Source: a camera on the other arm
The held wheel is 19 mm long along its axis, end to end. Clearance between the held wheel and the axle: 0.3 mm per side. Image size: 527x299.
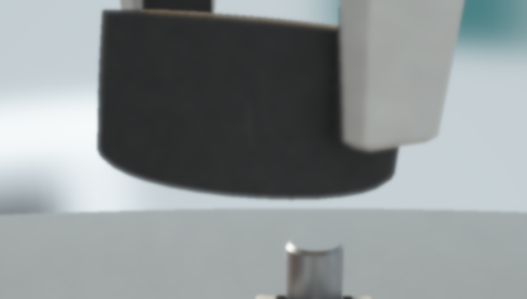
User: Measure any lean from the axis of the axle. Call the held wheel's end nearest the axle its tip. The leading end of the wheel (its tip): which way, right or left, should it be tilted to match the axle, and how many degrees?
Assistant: Right, 6°
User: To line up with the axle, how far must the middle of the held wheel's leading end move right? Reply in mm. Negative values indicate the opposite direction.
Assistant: +10.2
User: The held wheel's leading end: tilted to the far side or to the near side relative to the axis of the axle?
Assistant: far side
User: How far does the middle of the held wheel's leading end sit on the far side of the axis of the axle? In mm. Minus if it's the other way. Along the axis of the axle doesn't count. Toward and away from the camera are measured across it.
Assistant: -5.9
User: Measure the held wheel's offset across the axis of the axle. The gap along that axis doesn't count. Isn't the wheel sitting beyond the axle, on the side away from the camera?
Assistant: No
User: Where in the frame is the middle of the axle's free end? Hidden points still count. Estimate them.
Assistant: [315, 242]
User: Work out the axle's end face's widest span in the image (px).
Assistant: 50
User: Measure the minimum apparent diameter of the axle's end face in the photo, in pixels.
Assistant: 16
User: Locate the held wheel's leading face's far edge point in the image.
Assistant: [253, 127]
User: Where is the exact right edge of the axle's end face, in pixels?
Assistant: [339, 242]
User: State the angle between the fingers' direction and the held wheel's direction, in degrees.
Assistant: 6
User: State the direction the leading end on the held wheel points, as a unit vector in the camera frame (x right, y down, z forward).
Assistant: [-0.12, 0.89, 0.44]
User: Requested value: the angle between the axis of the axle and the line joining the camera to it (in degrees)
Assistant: 71
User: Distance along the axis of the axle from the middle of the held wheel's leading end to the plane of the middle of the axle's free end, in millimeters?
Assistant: 15.1 mm
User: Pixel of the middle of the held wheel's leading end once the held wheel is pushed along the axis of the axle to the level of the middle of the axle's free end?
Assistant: [248, 255]
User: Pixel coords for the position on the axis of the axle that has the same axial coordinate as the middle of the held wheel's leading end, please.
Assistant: [316, 147]
